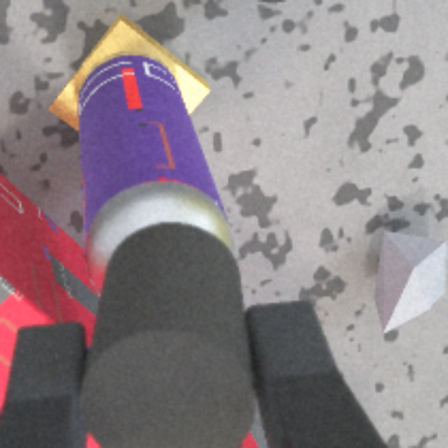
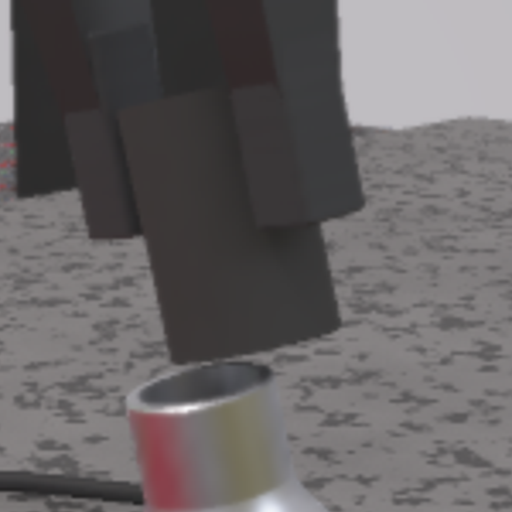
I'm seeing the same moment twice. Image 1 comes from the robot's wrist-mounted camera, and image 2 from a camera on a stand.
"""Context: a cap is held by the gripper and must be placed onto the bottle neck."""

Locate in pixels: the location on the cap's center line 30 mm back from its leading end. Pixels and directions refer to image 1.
(167, 402)
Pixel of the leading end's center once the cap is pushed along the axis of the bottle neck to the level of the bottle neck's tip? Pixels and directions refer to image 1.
(171, 276)
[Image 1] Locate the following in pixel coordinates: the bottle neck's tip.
(175, 328)
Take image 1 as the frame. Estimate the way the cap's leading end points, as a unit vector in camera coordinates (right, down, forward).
[0.05, -0.38, 0.92]
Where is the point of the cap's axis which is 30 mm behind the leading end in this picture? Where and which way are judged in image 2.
(203, 99)
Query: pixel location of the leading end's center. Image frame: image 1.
(172, 283)
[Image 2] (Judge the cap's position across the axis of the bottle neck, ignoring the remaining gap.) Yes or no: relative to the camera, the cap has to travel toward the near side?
Yes
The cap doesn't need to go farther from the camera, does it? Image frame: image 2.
No, it doesn't.
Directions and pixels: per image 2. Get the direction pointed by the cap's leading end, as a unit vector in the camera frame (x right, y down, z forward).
[0.21, 0.98, 0.01]
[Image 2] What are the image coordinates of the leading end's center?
(256, 345)
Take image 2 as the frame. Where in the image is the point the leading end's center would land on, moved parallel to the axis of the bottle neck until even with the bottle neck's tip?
(259, 359)
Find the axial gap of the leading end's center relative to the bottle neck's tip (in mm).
2 mm
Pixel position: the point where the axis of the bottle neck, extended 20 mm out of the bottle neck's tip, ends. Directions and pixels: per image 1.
(192, 414)
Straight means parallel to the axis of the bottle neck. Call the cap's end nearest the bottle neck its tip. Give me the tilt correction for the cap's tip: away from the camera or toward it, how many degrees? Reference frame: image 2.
Away from the camera, 9°
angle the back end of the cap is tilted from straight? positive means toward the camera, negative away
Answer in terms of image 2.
-9°
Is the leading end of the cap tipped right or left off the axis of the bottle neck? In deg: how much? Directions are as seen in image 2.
right, 1°
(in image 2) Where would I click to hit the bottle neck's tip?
(199, 384)
